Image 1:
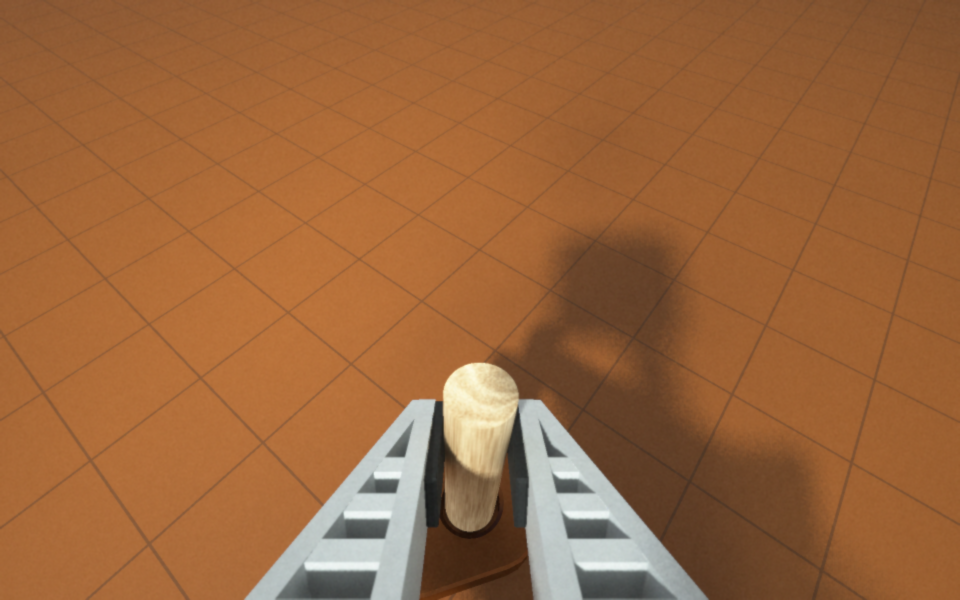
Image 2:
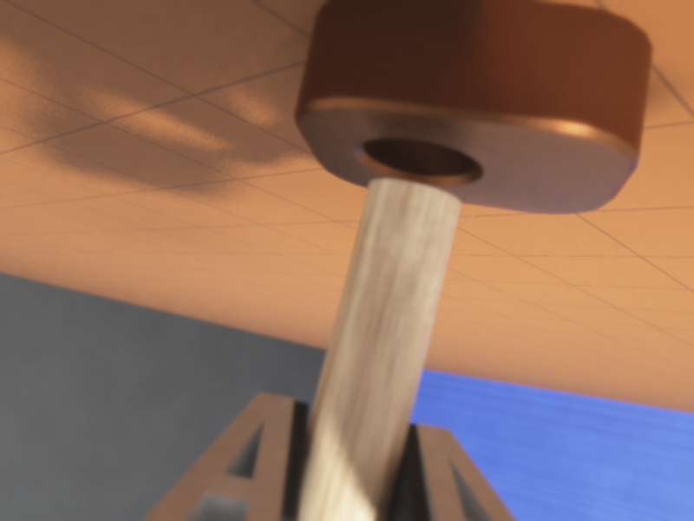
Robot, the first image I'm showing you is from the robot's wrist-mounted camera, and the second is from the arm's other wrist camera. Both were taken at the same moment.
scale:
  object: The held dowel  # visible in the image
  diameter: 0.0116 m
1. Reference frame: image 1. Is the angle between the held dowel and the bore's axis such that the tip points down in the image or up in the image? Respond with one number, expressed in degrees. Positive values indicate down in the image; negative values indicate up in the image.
4

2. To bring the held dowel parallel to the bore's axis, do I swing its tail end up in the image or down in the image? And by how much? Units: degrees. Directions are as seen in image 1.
down, 4°

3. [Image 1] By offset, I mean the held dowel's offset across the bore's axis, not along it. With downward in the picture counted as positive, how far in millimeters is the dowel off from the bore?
+1.9 mm

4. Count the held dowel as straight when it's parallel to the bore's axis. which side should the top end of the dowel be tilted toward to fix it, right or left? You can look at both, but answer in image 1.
left

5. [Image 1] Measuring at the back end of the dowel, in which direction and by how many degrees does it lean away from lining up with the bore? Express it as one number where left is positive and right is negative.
-3°
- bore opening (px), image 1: (470, 501)
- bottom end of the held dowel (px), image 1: (469, 504)
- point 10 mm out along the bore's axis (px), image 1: (469, 489)
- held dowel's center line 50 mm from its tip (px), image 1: (480, 395)
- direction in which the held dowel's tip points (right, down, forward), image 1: [-0.04, 0.68, 0.74]
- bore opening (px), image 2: (417, 163)
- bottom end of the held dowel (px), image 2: (414, 194)
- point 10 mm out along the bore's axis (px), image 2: (403, 239)
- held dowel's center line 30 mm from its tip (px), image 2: (355, 436)
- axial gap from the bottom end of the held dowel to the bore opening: 4.5 mm
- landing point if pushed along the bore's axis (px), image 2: (421, 159)
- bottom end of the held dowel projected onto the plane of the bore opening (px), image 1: (470, 509)

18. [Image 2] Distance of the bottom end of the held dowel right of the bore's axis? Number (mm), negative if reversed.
0.3

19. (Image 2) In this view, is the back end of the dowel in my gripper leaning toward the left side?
Yes

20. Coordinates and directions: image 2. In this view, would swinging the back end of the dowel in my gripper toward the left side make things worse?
Yes
